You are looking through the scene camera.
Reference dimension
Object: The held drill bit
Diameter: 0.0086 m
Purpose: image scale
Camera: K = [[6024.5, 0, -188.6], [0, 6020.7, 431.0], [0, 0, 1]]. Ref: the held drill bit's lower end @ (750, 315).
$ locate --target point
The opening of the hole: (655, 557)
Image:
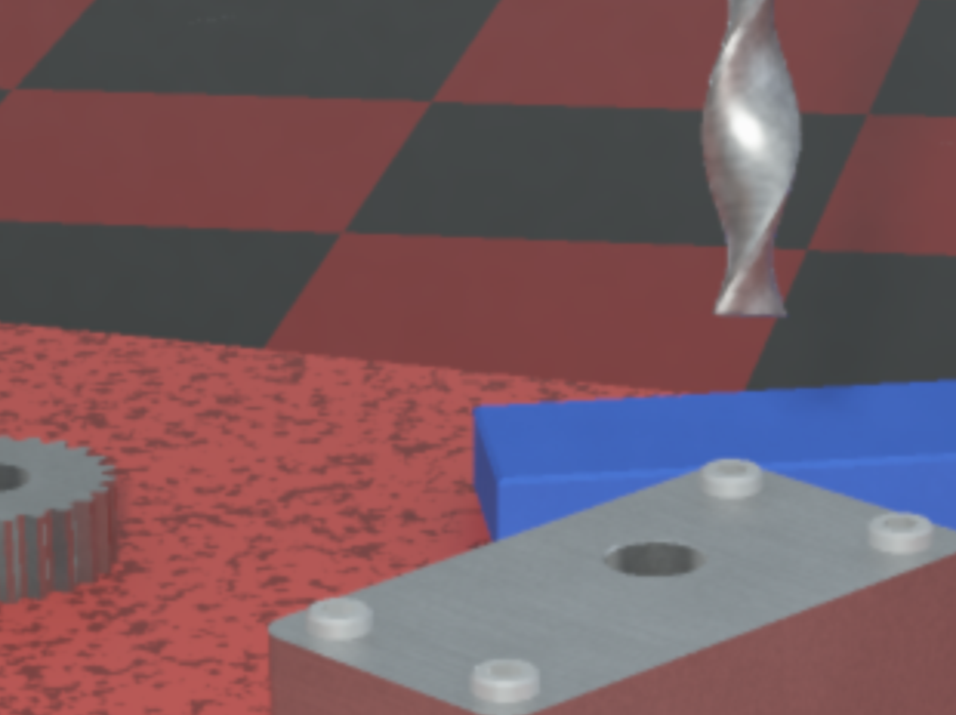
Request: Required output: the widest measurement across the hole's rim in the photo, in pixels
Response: 100 px

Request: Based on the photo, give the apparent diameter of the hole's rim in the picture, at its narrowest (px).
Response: 35 px

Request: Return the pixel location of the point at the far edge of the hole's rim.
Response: (655, 540)

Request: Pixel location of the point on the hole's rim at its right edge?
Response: (706, 557)

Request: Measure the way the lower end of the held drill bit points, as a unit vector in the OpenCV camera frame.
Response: [-0.01, 1.00, -0.04]

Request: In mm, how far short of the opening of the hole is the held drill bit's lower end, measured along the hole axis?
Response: 27.3 mm

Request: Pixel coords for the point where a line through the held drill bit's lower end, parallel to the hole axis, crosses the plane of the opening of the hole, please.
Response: (751, 605)

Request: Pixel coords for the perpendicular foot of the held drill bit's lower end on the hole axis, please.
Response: (652, 273)

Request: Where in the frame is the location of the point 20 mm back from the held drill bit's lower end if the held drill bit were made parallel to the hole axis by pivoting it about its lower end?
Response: (749, 96)

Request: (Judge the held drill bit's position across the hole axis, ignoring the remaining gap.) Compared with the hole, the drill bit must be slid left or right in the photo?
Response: Left

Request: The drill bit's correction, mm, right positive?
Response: -8.5 mm

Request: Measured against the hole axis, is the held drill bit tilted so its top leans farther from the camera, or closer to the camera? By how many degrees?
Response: Farther, 22 degrees

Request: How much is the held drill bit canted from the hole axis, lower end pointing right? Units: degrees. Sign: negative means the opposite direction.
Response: -1

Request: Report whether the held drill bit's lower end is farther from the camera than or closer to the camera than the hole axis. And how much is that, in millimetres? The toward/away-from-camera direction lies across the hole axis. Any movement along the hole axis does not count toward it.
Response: Closer, 12.0 mm

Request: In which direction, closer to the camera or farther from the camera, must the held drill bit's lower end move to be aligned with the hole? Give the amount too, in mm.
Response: Farther, 12.0 mm

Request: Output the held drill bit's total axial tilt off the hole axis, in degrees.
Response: 22 degrees
